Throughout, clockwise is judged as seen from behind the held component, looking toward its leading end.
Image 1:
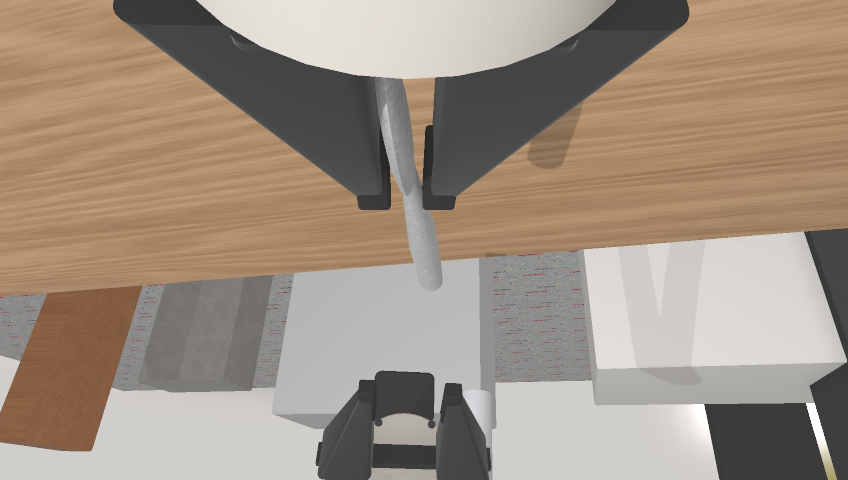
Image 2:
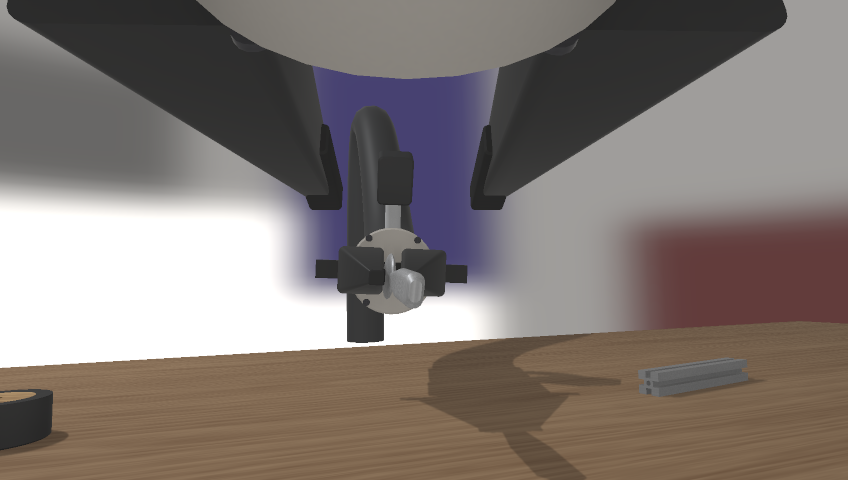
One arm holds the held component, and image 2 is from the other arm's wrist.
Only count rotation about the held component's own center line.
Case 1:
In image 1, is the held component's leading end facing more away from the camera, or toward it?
away
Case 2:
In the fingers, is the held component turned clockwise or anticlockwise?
anticlockwise
